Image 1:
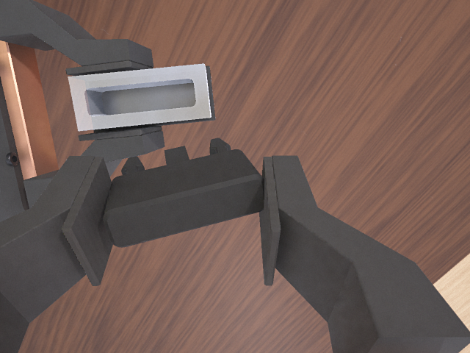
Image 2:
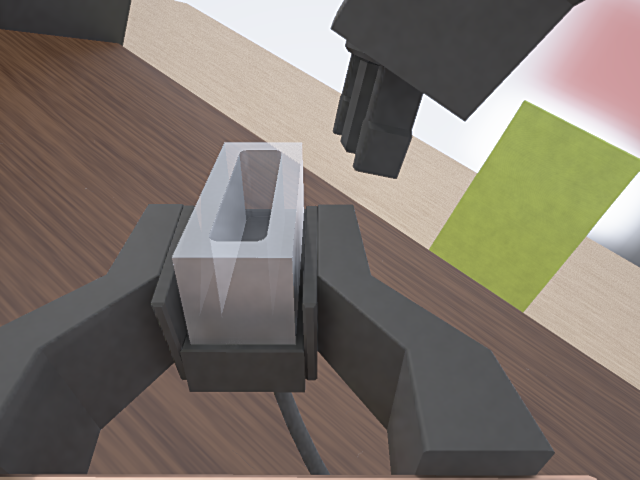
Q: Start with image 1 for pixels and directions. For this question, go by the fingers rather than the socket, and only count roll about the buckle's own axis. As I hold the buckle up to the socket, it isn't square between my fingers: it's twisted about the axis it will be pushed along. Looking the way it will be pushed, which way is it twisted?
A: Counterclockwise

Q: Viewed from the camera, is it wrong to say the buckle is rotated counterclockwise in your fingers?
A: No

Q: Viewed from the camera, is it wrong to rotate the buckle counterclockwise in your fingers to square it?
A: Yes

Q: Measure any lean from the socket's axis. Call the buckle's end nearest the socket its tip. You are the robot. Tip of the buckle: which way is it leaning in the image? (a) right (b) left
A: b

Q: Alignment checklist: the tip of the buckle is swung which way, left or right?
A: left

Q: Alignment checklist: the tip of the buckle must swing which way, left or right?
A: right

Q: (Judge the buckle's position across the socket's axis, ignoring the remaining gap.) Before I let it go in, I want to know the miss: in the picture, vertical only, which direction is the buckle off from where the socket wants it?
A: Down

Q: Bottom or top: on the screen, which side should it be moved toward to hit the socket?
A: top

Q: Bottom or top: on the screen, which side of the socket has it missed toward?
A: bottom

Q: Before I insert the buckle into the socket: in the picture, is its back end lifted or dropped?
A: Dropped

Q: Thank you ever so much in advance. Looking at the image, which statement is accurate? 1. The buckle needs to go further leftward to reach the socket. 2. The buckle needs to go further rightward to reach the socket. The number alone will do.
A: 1

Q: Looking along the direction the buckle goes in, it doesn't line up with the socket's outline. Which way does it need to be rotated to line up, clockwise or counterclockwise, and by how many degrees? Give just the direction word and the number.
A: clockwise 5

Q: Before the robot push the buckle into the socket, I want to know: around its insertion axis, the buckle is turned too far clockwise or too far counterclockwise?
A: Too far counterclockwise

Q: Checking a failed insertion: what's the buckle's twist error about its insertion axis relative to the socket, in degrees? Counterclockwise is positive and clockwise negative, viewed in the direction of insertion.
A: 5°
